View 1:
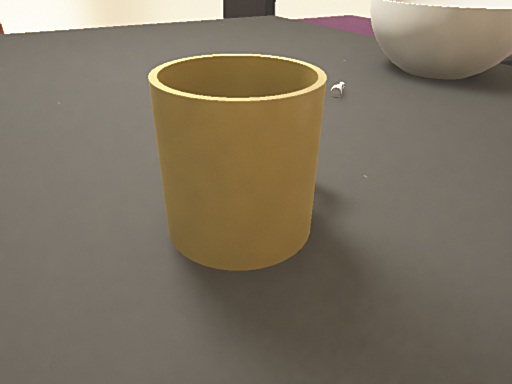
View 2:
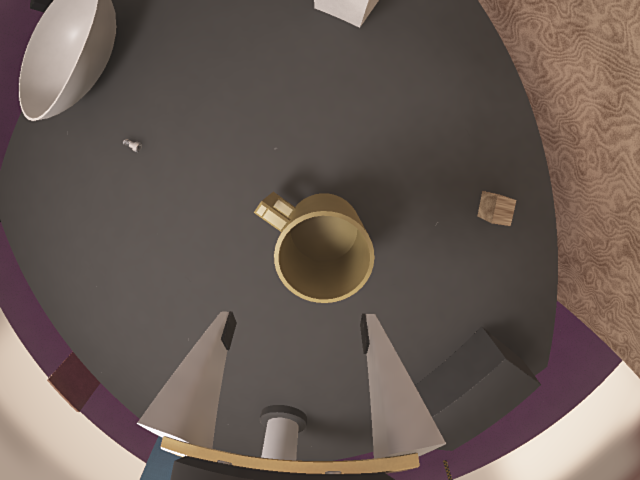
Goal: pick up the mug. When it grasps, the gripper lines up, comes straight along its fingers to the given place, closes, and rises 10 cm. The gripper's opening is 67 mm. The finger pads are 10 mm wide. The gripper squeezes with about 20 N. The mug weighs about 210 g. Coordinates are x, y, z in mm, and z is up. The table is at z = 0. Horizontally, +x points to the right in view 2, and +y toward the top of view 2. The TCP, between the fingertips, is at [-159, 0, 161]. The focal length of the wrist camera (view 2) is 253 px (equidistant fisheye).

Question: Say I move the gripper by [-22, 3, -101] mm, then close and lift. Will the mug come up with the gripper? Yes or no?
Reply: Yes

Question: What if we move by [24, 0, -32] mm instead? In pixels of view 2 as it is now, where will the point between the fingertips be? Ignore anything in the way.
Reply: [339, 288]

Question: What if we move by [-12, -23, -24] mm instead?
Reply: [282, 323]
